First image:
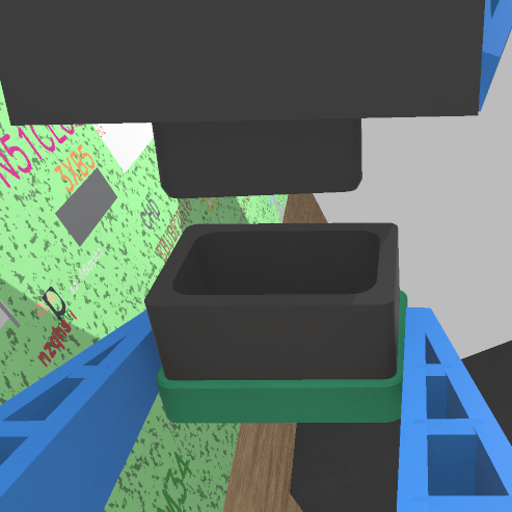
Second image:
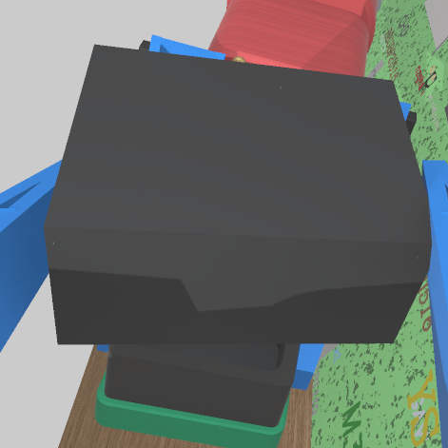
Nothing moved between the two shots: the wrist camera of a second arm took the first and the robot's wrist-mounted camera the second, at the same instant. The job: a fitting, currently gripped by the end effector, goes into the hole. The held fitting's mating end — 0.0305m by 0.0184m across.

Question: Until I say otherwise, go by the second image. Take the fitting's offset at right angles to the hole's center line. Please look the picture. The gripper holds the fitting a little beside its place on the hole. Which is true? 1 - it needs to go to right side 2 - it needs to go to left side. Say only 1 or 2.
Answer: 2
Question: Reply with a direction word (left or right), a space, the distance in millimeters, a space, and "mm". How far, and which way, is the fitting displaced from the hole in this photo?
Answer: right 1.5 mm
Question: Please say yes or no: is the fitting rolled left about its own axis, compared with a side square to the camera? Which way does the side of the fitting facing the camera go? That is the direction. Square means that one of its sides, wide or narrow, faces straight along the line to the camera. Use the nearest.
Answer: no
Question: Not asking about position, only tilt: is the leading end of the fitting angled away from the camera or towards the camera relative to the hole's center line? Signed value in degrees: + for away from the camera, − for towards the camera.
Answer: 8
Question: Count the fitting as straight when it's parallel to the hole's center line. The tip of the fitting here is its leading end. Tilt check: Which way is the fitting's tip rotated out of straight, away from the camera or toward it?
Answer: The tip is rotated 8° away from the camera.
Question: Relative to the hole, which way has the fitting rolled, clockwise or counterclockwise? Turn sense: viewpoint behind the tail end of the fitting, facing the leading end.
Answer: counterclockwise
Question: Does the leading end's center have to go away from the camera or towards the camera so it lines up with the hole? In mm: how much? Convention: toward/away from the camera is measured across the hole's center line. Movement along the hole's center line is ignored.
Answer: away, 2.6 mm
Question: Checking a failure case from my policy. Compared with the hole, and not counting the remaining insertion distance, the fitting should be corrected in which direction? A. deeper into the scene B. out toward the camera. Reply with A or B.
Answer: A
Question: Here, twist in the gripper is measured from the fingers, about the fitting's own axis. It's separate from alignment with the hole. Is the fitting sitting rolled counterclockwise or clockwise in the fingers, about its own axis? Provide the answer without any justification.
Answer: counterclockwise
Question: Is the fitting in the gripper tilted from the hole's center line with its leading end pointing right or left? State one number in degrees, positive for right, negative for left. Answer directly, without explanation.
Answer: 2
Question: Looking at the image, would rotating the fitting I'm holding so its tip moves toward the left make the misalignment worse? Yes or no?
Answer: No
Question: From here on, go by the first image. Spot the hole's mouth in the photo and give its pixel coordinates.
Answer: (281, 260)
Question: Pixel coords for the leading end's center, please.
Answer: (264, 179)
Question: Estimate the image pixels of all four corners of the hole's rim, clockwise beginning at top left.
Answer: (199, 231), (381, 230), (375, 293), (165, 295)
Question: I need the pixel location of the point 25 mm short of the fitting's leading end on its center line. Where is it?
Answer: (251, 13)
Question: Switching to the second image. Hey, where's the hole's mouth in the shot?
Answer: (215, 321)
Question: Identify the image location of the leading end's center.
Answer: (229, 288)
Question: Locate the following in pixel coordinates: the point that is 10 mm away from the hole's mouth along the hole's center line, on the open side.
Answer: (222, 291)
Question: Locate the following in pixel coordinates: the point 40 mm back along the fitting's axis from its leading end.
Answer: (253, 151)
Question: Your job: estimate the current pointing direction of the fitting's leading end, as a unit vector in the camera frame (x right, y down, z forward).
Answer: [-0.25, 0.73, 0.64]
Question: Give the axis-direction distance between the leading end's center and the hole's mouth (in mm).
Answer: 13.9 mm
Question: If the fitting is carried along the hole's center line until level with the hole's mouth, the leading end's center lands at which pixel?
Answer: (219, 331)
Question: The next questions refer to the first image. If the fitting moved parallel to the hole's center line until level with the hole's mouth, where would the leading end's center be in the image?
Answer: (274, 253)
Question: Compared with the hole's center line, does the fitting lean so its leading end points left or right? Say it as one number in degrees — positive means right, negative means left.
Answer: -3
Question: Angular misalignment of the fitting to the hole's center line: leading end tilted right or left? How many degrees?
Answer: left, 3°
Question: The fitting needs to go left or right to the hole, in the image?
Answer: Right
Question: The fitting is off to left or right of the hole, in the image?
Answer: Left
